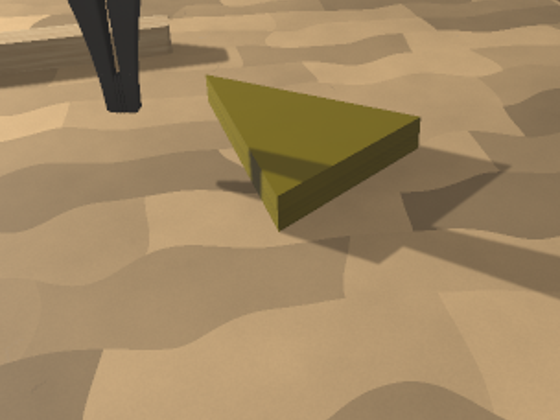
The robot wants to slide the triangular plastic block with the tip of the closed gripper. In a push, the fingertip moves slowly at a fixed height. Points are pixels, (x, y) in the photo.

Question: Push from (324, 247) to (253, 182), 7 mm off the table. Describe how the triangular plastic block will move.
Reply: It slides, and turns clockwise by about 20° (seen from above).
